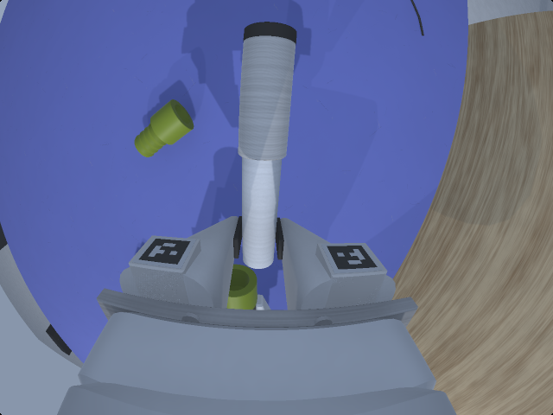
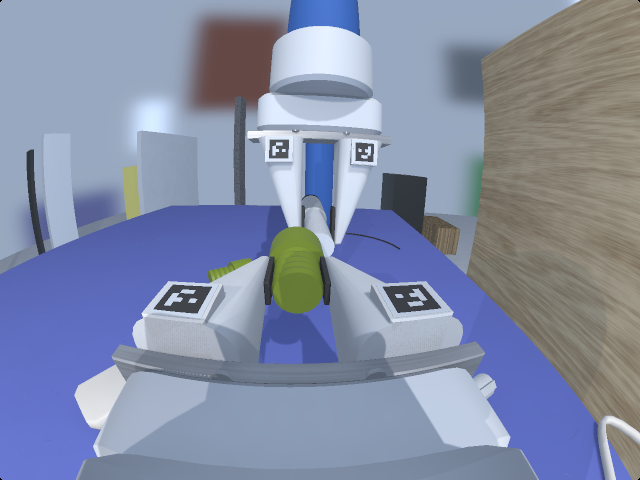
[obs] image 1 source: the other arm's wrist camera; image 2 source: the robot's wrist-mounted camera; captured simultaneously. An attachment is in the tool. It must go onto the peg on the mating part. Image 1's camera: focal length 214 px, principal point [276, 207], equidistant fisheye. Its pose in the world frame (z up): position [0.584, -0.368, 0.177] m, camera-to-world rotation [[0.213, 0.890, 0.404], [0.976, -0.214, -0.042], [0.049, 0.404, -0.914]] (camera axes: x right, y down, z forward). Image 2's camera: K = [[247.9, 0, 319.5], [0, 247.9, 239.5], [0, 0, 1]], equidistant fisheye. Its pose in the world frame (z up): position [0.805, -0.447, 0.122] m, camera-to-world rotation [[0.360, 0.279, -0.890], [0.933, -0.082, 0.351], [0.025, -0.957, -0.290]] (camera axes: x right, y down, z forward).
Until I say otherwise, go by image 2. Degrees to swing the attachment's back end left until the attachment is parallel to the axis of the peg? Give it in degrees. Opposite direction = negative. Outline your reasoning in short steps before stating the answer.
Leading end at [296, 250]
30 mm back along its center line: [297, 276]
If it were straight, that would be at [296, 275]
The difference has a component of 1.0 px right
At about 2.11 px/mm, that's 1.0 / 2.11 = 0.5 mm
Its back end leans asin(0.5 / 30) = 1° that way, so its leading end points left
Final answer: +1
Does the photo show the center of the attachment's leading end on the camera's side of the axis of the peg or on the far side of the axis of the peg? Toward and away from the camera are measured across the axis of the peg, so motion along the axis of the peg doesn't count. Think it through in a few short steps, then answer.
Image 2: leading end at [296, 250], peg at [319, 247]
Image 1: leading end at [234, 279], peg at [258, 258]
Let g be the gap along the axis, d the offset away from image 2's camera, and s the offset to the right in image 2
s ≈ -14.5 mm
In image 2 it looks -1.0 mm out along the axis: 0.4 g + 0.91 d + 0.1 s = -1.0
In image 1 it looks 14.6 mm out along the axis: 0.75 g - 0.66 d + 0.08 s = 14.6
Solving: g = 15.5 mm, d = -6.3 mm
Final answer: camera's side
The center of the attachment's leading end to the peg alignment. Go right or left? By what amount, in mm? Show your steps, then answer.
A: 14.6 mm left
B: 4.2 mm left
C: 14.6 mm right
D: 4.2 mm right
Leading end at [296, 250], peg at [319, 247]
Gap along the axis ≈ 15.6 mm
Pushed straight on, it lands at [296, 240]
Its miss has a component of 22.6 px left
Scale that way ≈ 1.55 px/mm
Offset = 22.6 / 1.55 = 14.6 mm
Final answer: C
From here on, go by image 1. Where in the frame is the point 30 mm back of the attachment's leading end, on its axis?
[237, 305]
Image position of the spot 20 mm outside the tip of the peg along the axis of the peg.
[257, 279]
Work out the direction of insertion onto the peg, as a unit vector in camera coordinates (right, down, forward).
[0.07, -0.88, -0.47]
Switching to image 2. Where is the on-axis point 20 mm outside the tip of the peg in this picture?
[322, 260]
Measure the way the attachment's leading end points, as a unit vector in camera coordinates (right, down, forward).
[-0.10, -0.36, 0.93]
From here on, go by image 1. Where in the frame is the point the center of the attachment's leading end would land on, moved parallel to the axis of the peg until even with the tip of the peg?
[233, 261]
